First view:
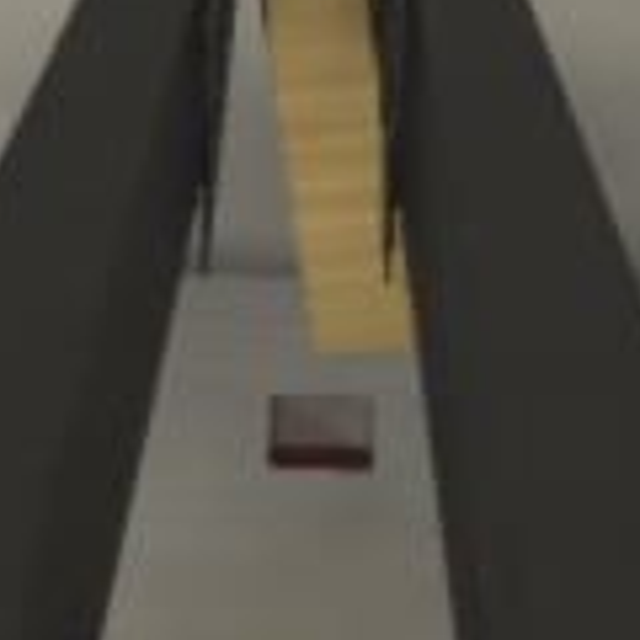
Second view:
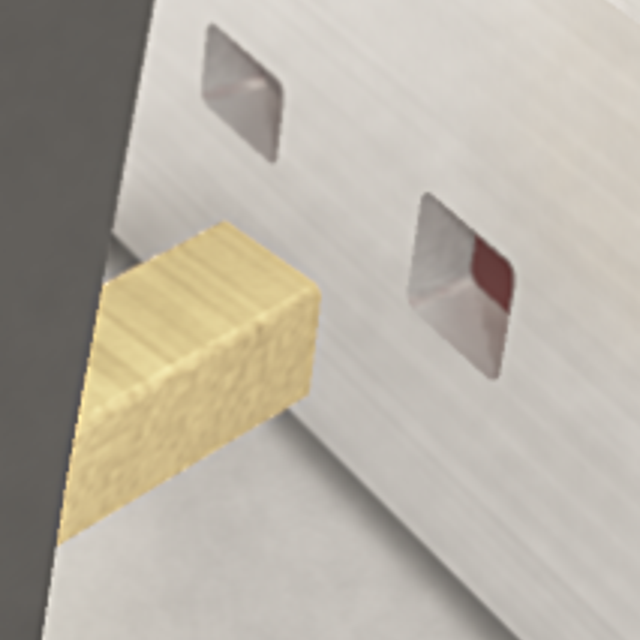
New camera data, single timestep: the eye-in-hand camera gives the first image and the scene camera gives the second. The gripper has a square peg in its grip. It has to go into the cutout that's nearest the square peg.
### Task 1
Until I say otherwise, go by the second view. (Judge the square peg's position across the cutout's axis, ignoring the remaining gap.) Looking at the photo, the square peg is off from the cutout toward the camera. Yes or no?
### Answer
No

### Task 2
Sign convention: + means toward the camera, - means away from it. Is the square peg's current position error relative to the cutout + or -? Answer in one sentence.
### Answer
The error is -.

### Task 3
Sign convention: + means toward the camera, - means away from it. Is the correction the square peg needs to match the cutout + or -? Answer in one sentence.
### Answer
The correction is +.

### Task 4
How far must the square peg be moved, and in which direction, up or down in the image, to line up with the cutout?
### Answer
3 mm down

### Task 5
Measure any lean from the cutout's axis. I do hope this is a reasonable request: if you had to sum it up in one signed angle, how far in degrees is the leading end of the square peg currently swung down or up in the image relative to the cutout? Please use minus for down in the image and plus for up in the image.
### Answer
+7°

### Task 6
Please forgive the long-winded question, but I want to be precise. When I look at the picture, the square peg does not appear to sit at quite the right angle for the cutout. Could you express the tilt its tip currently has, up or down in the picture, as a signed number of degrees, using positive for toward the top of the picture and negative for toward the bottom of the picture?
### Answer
+7°

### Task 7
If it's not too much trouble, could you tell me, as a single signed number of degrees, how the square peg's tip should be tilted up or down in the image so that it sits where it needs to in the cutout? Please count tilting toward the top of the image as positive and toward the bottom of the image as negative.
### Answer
-7°

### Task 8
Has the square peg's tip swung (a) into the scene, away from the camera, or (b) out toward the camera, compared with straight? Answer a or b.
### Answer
a
